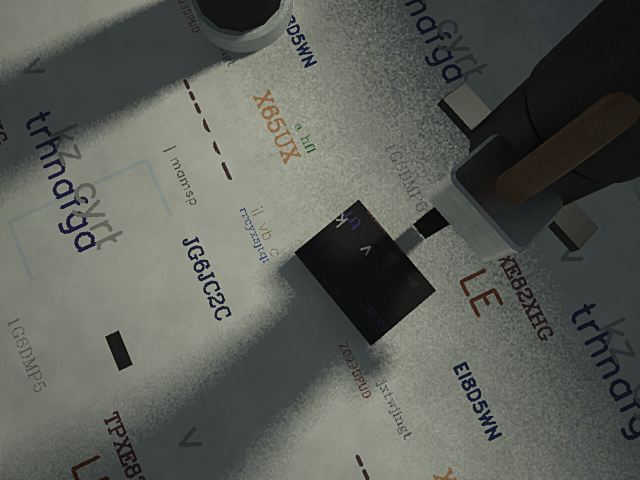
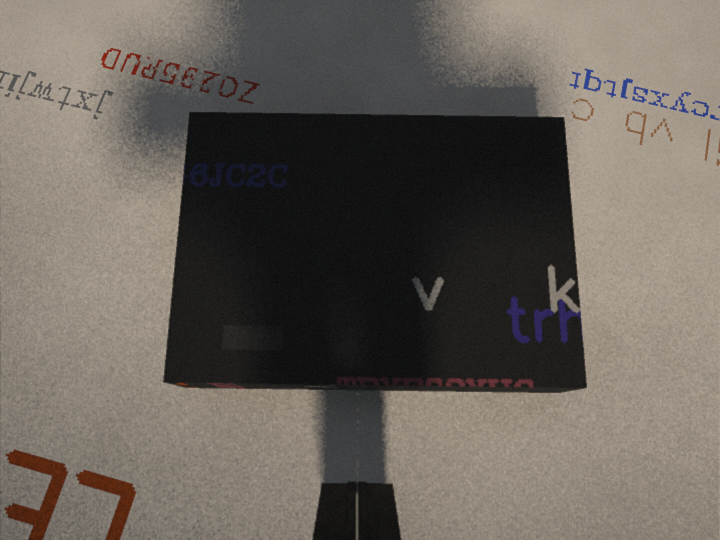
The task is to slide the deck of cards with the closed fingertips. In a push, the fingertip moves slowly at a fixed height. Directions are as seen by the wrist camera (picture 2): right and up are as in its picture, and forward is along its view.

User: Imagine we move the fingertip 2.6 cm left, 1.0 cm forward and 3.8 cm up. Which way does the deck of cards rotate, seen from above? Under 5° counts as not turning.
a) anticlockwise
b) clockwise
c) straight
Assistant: b

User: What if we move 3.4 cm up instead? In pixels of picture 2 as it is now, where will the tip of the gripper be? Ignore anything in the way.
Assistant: [357, 364]
